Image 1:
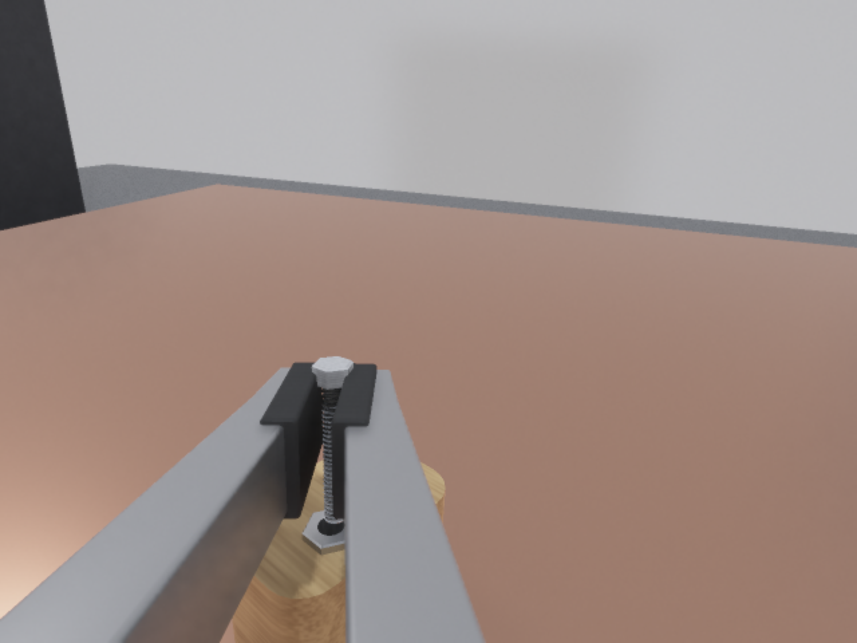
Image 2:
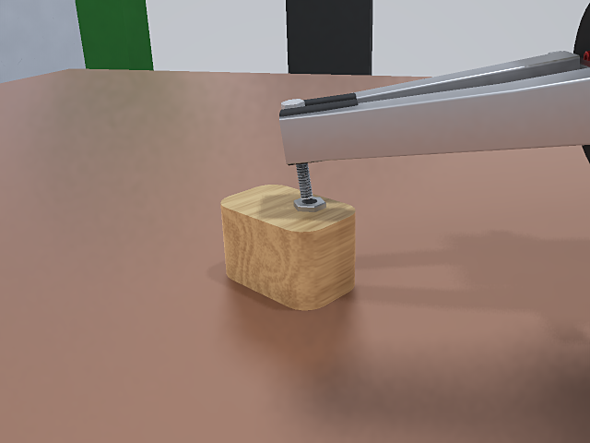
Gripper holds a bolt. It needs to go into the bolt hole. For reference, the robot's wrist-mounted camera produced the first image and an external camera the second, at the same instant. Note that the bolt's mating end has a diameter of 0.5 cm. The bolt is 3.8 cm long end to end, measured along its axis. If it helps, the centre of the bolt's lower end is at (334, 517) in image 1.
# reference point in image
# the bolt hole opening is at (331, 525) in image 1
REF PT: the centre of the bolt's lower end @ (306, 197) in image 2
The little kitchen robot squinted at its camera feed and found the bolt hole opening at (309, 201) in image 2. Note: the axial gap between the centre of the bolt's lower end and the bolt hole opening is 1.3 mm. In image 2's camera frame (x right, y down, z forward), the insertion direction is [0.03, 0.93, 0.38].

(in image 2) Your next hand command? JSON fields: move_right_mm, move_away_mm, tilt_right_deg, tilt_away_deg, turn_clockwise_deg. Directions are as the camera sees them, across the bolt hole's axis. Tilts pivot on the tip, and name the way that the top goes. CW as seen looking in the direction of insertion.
{"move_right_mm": 1.1, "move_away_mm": -0.8, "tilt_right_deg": 7, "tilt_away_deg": 0, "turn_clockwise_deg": 0}
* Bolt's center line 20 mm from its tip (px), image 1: (333, 439)
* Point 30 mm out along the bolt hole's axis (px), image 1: (327, 413)
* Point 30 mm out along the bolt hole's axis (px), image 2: (307, 125)
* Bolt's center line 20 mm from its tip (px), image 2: (299, 148)
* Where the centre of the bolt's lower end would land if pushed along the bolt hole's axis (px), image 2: (306, 200)
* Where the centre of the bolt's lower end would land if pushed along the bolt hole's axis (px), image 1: (335, 522)
